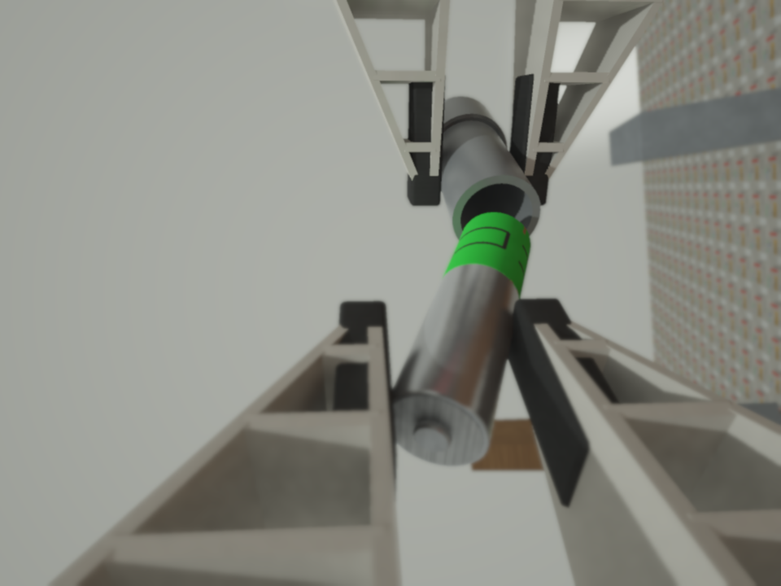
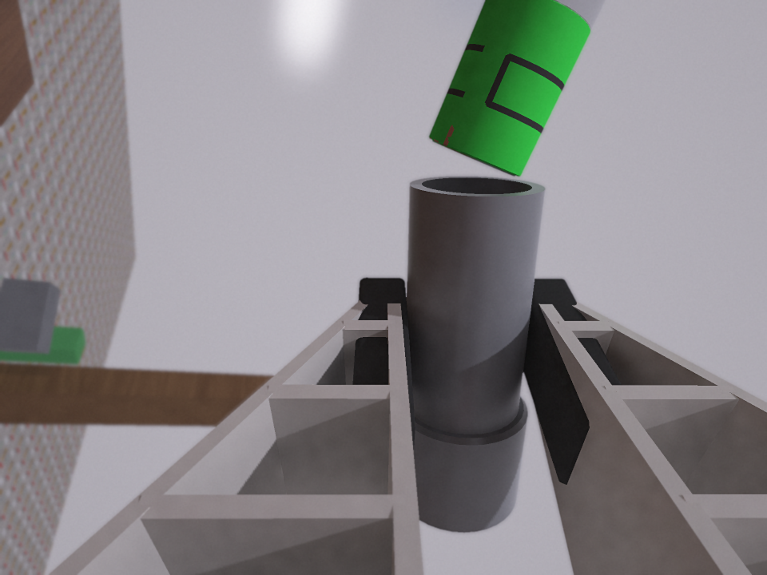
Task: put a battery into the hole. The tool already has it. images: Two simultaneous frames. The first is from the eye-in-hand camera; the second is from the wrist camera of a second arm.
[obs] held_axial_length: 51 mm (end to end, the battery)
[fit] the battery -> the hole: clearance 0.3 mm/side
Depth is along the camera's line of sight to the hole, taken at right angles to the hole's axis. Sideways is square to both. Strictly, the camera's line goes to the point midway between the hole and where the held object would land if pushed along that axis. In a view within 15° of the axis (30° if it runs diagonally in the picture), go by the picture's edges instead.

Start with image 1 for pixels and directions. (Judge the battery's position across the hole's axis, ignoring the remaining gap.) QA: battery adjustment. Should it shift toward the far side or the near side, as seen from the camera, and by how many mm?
Near side, 3.8 mm

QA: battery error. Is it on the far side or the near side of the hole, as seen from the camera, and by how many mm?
Far side, 3.8 mm

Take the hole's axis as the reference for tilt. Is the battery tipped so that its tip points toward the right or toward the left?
Its tip points toward the right.

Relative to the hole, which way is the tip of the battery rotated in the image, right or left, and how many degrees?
Right, 19 degrees

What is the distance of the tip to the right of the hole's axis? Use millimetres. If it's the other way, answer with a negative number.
-2.3

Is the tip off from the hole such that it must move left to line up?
No
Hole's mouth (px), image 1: [496, 217]
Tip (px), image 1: [495, 243]
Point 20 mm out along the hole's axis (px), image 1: [521, 271]
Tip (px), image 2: [473, 158]
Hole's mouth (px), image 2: [476, 184]
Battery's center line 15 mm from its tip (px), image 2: [521, 51]
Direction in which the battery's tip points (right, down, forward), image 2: [-0.37, 0.87, 0.31]
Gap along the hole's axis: 3.0 mm
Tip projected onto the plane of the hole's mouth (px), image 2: [471, 180]
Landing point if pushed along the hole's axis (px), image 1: [492, 235]
